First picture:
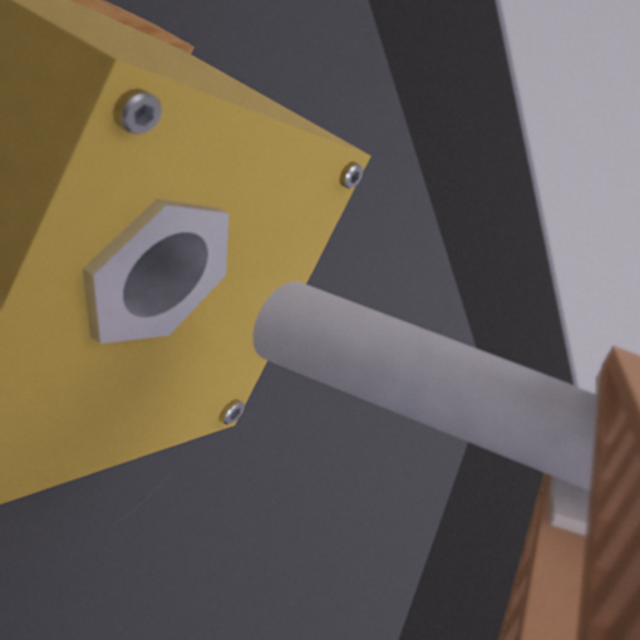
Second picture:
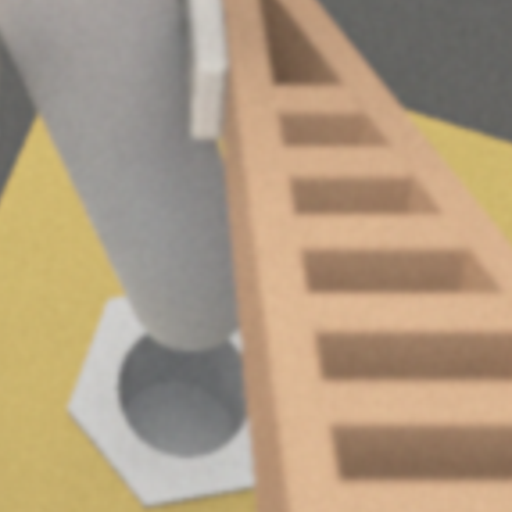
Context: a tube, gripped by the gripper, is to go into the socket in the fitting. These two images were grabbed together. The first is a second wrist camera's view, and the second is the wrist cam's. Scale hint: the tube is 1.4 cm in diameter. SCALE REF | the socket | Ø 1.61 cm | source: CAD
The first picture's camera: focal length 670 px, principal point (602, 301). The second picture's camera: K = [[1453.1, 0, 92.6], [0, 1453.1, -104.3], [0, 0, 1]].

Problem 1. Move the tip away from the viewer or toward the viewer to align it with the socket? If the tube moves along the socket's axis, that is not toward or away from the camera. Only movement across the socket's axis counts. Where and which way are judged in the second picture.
Toward
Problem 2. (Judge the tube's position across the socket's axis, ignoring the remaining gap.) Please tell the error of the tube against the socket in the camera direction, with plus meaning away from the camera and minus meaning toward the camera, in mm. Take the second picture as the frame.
+4.9 mm
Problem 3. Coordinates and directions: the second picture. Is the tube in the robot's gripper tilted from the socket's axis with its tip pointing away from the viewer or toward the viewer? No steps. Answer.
Away
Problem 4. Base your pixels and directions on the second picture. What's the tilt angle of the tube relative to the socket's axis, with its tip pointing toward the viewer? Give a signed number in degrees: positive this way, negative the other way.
-2
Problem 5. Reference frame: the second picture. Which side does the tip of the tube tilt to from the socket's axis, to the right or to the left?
Right
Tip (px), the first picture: (283, 320)
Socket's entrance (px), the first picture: (168, 275)
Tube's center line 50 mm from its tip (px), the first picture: (555, 426)
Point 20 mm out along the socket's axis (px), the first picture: (268, 335)
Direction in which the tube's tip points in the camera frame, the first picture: [-0.93, -0.33, 0.17]
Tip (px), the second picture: (192, 288)
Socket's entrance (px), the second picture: (184, 387)
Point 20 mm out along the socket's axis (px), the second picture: (194, 328)
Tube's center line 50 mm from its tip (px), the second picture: (109, 66)
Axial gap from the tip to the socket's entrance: 18.8 mm
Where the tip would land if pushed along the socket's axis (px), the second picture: (184, 346)
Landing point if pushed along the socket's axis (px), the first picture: (192, 266)
